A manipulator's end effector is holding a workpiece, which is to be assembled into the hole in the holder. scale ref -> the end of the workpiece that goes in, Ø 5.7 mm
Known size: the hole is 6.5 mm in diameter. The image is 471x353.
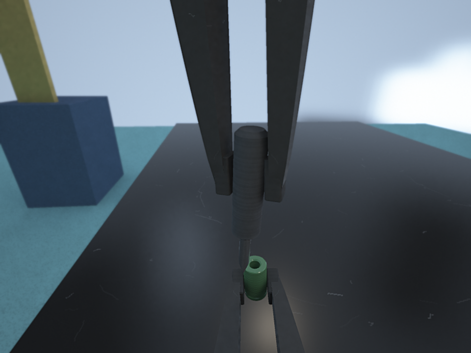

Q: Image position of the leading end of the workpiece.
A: [243, 272]
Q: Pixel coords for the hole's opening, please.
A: [254, 263]
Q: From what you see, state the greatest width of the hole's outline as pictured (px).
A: 11 px
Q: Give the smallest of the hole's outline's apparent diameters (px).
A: 8 px
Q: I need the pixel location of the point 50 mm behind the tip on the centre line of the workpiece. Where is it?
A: [248, 194]
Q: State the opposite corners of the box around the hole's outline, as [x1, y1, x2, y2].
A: [249, 259, 260, 267]
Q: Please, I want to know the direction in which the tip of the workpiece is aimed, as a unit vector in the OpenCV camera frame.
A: [-0.03, 0.90, 0.44]
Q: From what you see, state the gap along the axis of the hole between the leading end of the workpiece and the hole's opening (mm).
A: 4 mm
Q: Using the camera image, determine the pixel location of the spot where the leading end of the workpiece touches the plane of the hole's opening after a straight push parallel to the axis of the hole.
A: [243, 278]
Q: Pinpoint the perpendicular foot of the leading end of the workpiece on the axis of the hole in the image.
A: [254, 258]
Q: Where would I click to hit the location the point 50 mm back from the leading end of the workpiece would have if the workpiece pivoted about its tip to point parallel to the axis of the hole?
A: [237, 193]
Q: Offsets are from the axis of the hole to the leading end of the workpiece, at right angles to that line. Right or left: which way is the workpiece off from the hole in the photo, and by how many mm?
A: Left, 7 mm
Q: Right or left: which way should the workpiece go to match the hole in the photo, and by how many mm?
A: Right, 7 mm
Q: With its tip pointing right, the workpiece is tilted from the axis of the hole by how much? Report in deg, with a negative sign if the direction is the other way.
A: -5
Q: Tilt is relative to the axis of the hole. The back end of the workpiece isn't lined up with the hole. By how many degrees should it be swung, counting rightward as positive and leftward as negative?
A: -5°
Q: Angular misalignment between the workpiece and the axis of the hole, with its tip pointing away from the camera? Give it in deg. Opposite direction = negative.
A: 2
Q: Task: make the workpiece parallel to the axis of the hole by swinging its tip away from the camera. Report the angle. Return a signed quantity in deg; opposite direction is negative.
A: -2
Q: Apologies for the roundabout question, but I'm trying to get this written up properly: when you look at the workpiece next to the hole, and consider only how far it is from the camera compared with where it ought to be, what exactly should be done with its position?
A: Move it farther from the camera
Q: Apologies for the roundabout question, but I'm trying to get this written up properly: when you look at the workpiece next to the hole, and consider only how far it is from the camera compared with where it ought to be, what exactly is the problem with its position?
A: It's too close to the camera
